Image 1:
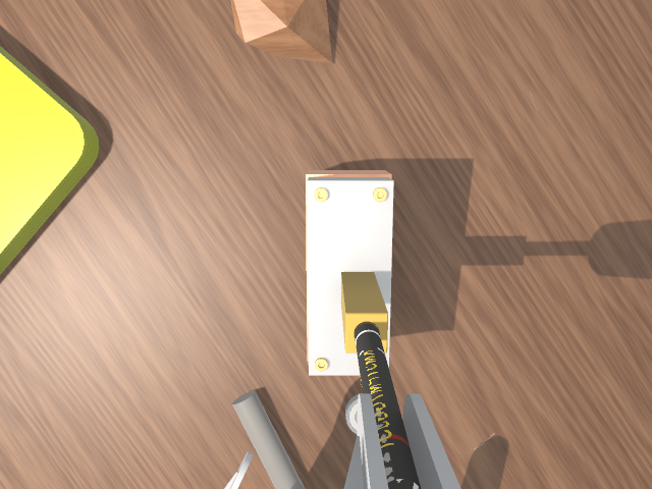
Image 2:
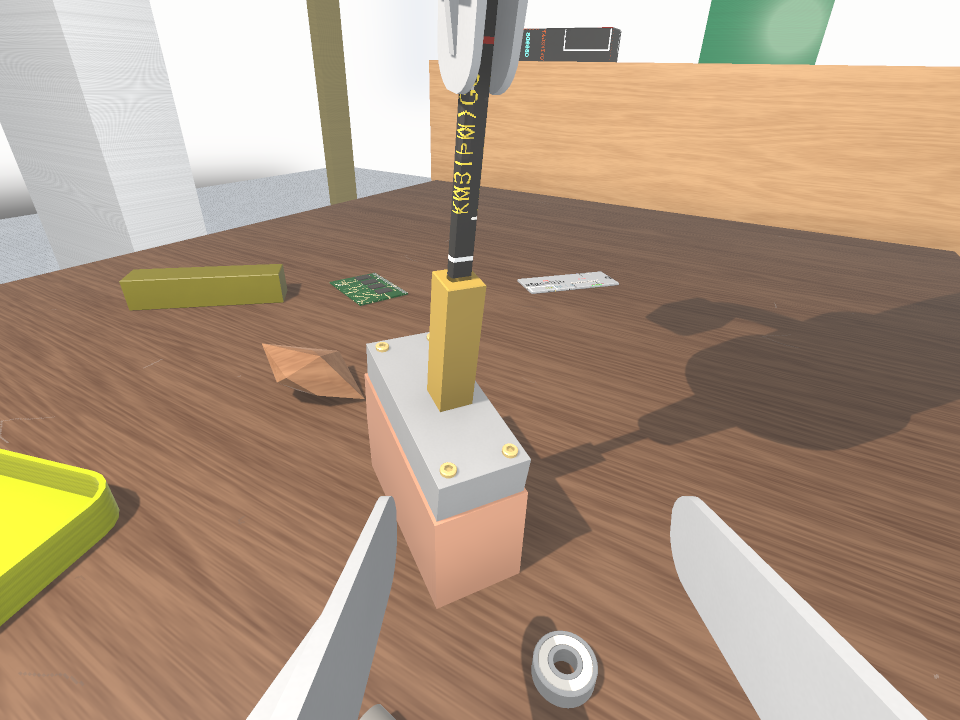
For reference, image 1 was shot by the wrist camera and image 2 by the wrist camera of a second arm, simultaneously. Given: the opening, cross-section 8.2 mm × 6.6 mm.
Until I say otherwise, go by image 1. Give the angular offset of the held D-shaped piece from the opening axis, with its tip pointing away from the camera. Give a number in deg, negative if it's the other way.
0
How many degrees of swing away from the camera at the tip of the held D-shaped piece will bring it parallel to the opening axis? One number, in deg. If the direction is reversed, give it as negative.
0
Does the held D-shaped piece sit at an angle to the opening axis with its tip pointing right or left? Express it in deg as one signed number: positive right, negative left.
0
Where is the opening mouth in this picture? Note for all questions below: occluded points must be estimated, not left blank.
(366, 333)
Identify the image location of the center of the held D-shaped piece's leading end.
(367, 335)
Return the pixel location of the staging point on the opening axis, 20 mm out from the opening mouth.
(372, 359)
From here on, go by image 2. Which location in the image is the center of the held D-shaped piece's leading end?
(459, 273)
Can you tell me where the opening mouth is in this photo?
(459, 277)
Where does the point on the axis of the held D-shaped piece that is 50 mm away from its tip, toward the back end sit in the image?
(473, 102)
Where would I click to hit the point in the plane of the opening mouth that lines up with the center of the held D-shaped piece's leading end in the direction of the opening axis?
(459, 277)
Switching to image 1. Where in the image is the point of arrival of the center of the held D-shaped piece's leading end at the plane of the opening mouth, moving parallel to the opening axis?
(366, 333)
